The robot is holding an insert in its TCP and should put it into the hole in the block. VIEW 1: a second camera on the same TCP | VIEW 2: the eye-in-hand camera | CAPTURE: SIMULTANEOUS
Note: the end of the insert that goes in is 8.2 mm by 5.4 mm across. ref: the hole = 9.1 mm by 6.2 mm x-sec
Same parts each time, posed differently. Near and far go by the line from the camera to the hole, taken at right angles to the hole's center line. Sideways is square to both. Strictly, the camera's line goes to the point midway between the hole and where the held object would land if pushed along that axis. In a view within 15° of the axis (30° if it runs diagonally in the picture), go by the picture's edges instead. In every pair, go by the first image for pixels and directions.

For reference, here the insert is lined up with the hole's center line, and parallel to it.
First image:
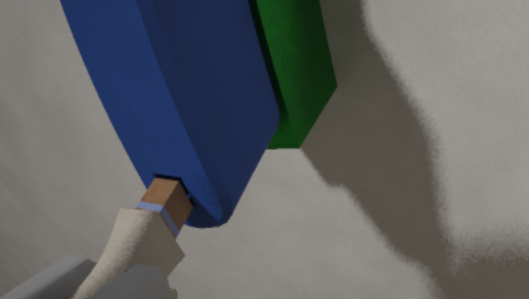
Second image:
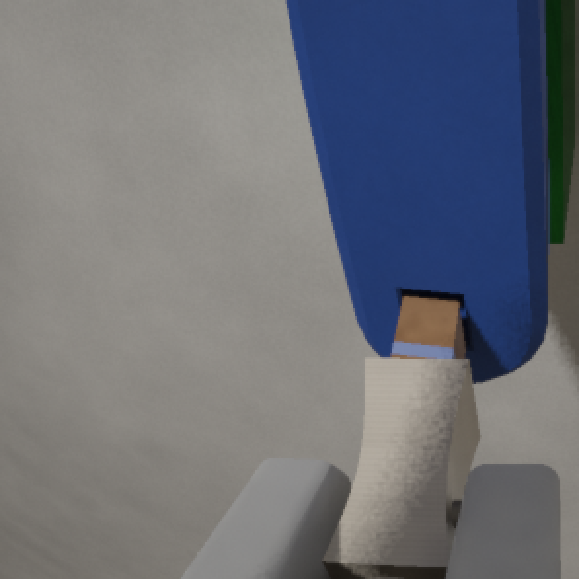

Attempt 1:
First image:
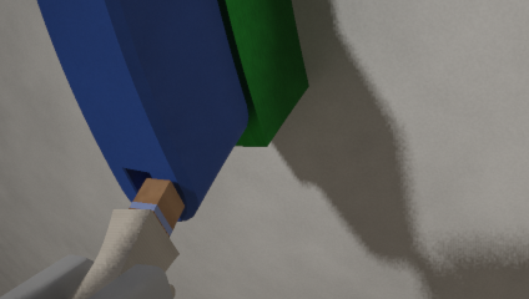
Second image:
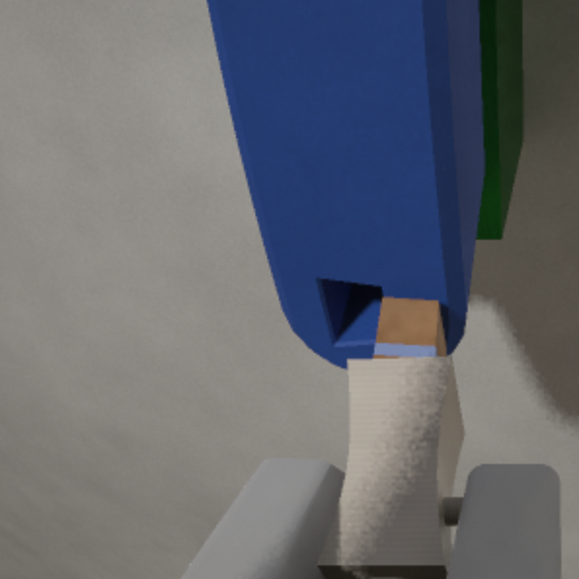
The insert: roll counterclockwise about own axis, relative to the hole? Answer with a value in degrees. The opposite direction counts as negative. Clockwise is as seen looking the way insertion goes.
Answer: 2

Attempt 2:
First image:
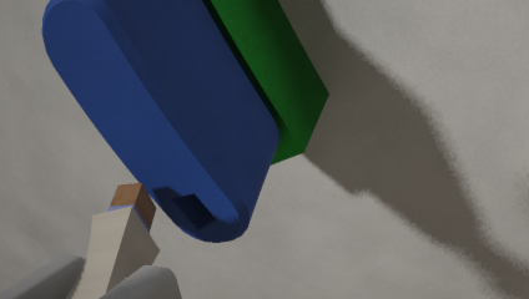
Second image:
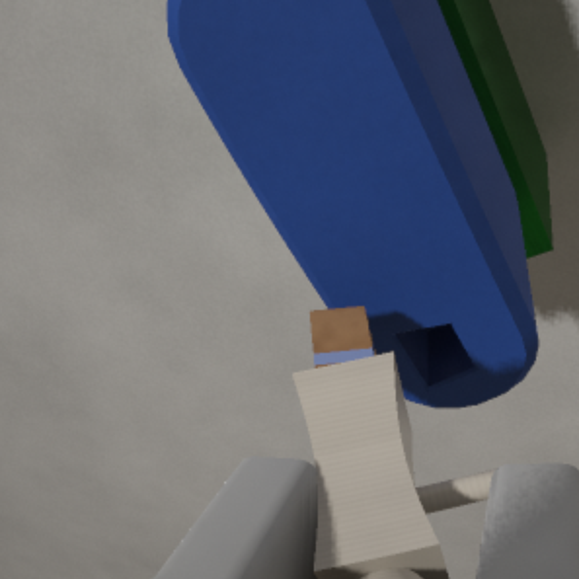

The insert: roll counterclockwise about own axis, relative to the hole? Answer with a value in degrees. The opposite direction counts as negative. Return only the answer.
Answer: -16

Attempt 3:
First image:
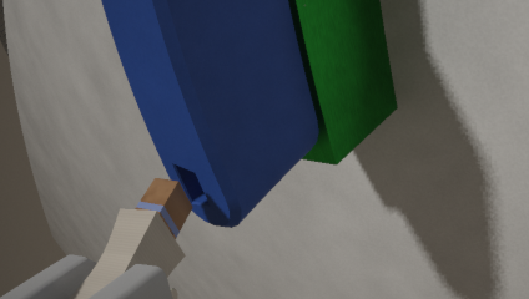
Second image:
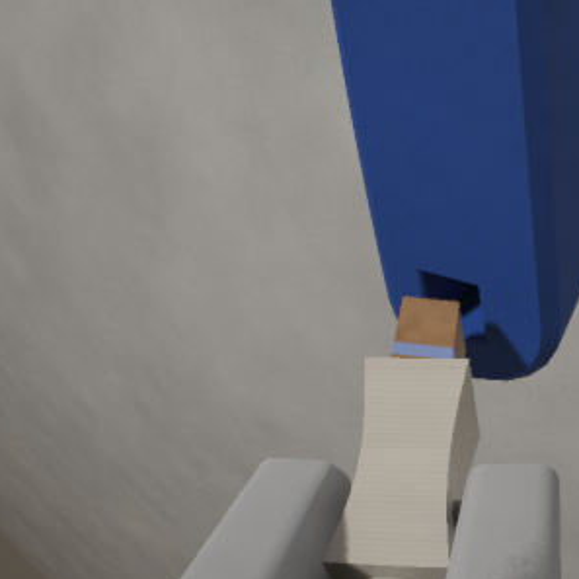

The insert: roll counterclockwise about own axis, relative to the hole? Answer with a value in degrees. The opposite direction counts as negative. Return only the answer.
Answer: -3

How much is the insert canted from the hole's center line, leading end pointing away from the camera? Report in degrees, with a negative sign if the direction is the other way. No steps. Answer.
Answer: 12

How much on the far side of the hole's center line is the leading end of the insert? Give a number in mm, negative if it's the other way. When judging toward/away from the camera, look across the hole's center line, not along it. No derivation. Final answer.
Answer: -0.6

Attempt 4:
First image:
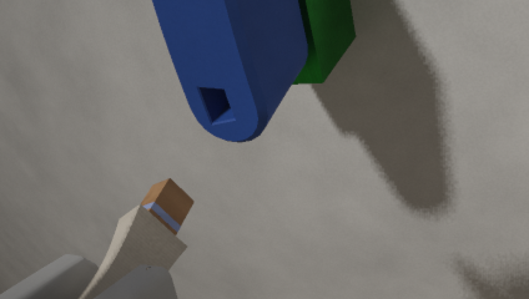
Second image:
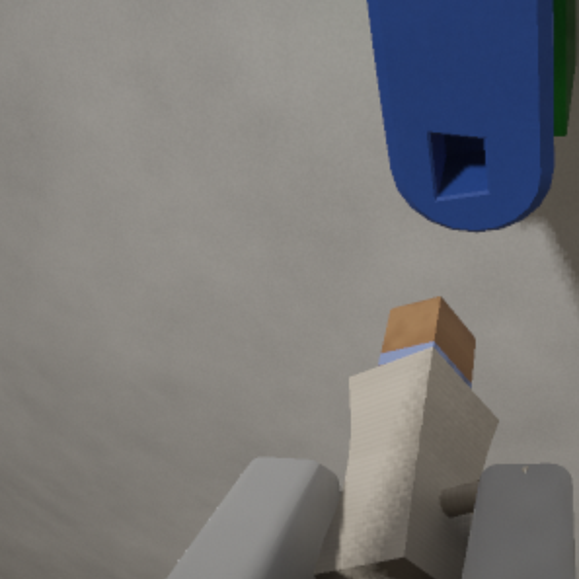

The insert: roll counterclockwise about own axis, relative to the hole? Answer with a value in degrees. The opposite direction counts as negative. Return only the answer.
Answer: 27

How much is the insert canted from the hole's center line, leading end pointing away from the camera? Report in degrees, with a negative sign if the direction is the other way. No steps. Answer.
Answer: 0

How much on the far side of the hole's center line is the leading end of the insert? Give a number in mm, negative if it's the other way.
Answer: 3.5

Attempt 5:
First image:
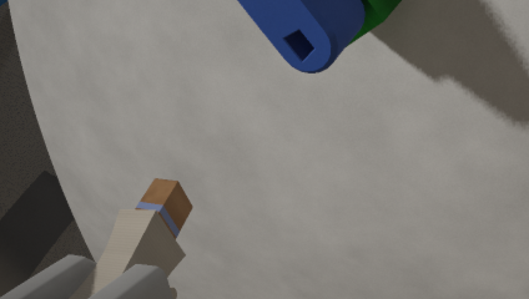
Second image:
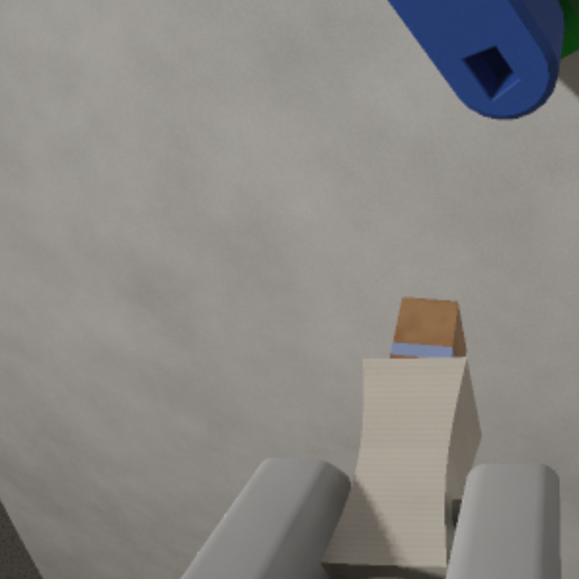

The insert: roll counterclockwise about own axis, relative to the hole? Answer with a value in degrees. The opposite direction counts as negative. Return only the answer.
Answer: -29

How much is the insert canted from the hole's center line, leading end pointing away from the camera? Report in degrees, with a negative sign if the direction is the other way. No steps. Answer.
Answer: 0

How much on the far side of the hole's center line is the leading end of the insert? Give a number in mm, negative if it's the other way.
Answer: -2.7
